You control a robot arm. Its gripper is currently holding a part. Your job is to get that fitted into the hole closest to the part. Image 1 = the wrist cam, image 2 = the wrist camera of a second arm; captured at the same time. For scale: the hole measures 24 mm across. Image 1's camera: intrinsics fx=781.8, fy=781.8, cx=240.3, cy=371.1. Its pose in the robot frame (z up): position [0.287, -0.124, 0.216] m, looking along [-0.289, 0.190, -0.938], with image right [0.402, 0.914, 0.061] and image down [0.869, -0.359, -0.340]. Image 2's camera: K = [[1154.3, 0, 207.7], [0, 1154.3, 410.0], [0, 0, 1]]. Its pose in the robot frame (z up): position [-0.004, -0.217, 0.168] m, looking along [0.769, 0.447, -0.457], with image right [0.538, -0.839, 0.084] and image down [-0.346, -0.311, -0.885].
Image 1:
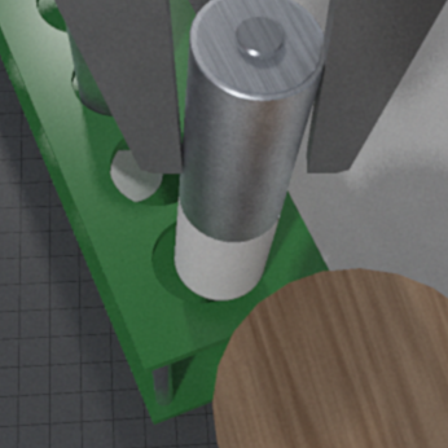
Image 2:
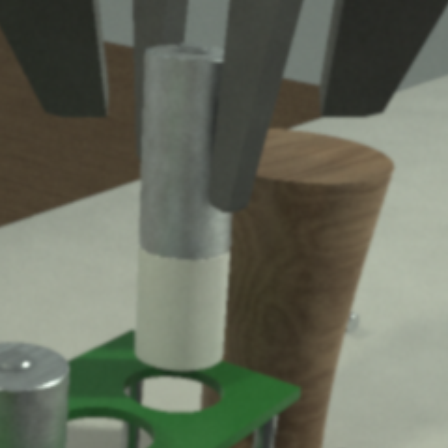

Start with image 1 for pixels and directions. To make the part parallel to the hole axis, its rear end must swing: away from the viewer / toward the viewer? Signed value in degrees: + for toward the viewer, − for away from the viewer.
0.0
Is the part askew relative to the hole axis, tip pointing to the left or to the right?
Left
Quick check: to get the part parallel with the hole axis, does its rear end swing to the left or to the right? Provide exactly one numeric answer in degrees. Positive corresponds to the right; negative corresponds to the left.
-2.8
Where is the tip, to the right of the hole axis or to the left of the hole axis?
Right
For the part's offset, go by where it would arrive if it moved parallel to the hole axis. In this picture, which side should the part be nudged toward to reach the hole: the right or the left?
It should be nudged toward the left.
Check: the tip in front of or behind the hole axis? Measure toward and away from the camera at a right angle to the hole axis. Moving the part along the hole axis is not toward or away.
In front
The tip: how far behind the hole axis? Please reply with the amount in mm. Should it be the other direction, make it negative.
-3.5
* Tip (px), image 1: [219, 259]
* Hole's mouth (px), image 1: [201, 258]
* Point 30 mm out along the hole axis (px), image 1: [203, 189]
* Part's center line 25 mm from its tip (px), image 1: [230, 202]
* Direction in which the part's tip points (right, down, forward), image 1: [-0.11, 0.34, 0.93]
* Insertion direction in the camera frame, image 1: [-0.06, 0.34, 0.94]
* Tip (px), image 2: [178, 354]
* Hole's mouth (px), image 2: [173, 388]
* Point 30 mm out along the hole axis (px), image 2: [183, 269]
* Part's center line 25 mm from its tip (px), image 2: [183, 254]
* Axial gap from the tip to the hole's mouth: 6.4 mm
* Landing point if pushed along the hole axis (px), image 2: [176, 378]
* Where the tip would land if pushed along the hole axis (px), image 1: [218, 272]
